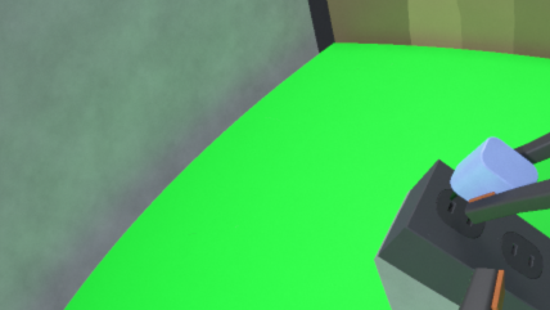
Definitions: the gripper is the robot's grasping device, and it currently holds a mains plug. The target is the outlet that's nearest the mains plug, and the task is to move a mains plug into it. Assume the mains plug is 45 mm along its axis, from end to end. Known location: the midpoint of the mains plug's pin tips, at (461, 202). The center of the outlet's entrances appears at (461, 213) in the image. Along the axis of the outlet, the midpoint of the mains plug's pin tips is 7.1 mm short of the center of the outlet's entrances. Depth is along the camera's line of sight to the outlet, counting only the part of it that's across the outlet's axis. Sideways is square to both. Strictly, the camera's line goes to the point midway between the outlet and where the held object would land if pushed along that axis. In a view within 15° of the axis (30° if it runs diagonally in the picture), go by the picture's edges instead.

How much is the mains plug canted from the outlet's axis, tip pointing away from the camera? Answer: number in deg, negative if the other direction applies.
9

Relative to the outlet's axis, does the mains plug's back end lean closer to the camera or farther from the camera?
Closer

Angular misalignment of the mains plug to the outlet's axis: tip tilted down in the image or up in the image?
Up

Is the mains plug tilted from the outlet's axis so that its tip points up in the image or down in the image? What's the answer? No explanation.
Up

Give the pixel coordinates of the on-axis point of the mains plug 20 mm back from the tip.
(482, 187)

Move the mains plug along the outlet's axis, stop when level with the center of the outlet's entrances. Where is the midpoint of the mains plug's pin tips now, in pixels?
(454, 208)

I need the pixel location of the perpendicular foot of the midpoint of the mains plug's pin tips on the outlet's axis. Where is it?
(468, 206)

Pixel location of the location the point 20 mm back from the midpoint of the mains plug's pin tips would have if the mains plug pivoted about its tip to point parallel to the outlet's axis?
(483, 182)
